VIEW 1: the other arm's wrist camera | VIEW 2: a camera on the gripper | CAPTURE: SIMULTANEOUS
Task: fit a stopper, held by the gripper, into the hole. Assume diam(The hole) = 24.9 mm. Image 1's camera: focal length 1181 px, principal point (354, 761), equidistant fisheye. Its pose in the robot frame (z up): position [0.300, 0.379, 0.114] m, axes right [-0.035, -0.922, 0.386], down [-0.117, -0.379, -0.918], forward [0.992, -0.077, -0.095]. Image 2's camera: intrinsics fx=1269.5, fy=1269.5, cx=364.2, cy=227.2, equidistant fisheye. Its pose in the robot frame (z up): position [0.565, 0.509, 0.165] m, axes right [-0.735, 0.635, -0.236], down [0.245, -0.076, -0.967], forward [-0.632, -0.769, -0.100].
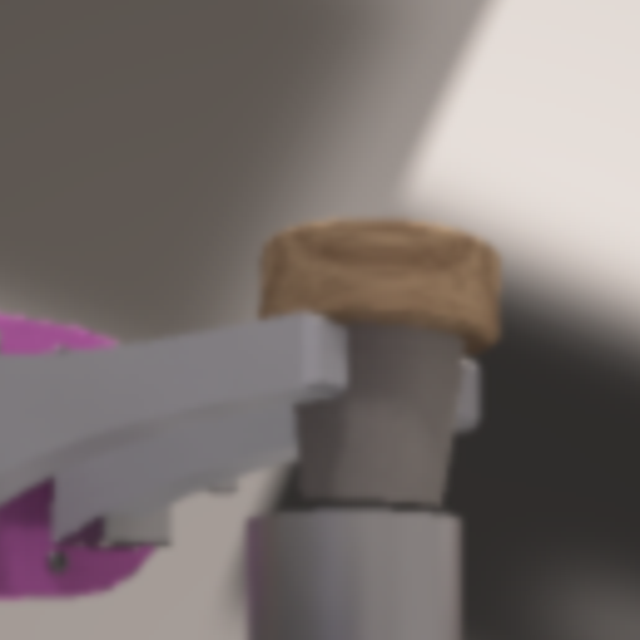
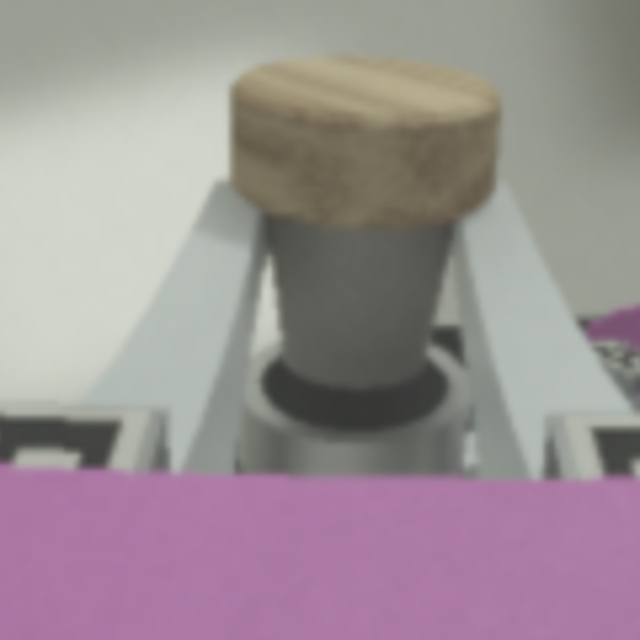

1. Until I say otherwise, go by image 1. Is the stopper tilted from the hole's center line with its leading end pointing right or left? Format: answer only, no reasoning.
Left

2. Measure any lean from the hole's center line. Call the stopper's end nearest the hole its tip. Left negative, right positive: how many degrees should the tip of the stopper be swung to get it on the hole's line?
2°

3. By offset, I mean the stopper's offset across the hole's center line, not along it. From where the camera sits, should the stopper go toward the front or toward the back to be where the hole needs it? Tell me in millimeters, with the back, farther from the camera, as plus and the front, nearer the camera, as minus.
+1.9 mm

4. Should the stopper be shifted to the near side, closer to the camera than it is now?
No

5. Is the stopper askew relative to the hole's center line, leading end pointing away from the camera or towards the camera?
Away

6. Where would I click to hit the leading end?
(371, 503)

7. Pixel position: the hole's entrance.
(354, 520)

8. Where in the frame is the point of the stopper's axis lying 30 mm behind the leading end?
(379, 295)

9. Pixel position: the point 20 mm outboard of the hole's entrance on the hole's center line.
(354, 382)

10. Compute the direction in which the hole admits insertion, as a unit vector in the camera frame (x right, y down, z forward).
[0.00, 0.99, 0.12]

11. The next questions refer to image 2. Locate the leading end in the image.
(354, 356)

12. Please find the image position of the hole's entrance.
(354, 381)

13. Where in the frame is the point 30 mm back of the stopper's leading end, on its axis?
(363, 136)

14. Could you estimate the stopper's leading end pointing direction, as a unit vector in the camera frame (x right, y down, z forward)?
[-0.04, 0.94, 0.33]

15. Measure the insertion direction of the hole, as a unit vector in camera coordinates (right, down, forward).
[-0.03, 0.92, 0.39]

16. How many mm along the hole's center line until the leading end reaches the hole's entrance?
2.2 mm

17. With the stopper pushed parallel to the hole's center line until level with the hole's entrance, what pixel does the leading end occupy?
(353, 370)

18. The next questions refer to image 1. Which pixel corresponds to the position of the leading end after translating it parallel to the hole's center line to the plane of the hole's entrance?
(371, 519)

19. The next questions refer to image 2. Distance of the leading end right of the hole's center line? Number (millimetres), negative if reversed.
-0.2
